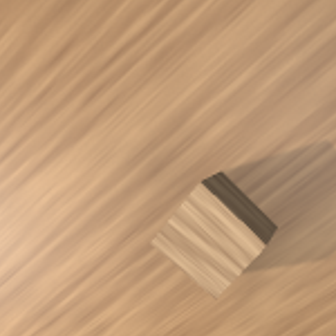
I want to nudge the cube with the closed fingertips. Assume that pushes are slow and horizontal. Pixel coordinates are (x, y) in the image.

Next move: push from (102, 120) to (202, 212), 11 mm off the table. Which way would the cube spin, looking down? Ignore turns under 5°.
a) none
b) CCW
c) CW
a
